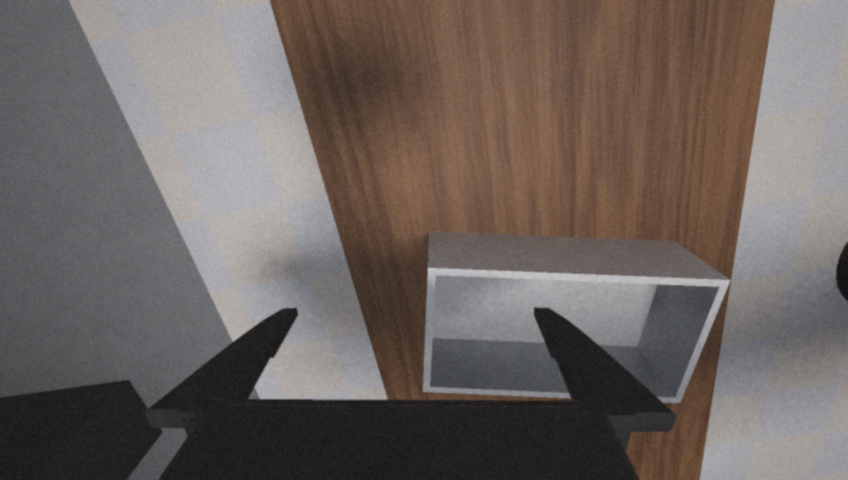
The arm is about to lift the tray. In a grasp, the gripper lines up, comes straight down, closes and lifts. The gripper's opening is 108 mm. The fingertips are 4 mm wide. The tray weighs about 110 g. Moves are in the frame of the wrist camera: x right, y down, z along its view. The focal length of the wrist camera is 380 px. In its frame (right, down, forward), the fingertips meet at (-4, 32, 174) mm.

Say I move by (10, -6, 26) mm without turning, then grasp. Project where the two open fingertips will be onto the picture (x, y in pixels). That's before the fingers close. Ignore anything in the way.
(333, 291) and (538, 290)

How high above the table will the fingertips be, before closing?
47 mm

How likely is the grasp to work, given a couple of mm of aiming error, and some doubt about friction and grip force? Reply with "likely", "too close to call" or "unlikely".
too close to call
